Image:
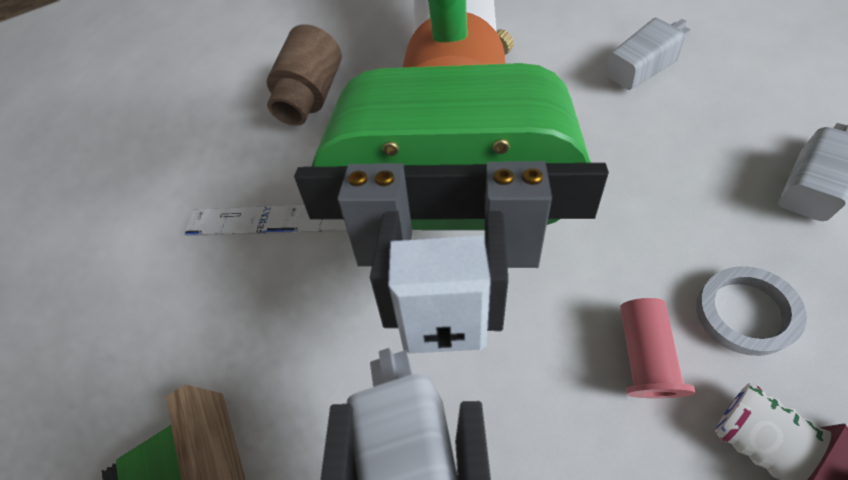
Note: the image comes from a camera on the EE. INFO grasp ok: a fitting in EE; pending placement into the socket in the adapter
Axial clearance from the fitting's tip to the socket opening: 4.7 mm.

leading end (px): x=389, y=358
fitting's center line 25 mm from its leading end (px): x=406, y=457
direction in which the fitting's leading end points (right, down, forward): [-0.21, -0.67, 0.71]
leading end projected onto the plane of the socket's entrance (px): x=390, y=342
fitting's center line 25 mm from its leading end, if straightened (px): x=385, y=462

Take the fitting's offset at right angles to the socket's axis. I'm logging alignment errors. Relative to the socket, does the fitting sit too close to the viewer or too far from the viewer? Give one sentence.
It sits too far from the viewer.

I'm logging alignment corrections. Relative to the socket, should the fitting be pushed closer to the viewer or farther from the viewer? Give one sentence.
It should be pushed closer to the viewer.

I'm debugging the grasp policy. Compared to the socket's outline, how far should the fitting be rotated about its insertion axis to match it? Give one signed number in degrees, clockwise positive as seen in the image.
9°

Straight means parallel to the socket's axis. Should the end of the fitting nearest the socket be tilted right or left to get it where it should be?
right

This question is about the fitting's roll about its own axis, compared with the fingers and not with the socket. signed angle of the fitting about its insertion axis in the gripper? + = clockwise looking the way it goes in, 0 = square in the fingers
-14°

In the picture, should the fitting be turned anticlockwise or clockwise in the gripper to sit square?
clockwise

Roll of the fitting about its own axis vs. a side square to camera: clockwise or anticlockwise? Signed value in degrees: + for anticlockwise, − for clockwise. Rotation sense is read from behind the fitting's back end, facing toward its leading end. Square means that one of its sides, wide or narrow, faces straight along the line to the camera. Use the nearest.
12

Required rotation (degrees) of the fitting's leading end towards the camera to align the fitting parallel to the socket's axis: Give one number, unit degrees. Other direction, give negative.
4

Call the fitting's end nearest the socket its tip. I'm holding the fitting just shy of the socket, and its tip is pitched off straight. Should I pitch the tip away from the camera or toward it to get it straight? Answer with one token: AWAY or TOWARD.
TOWARD

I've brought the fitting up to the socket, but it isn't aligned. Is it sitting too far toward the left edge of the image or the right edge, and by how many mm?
The left edge, 14.4 mm

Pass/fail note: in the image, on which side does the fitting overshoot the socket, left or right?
Left
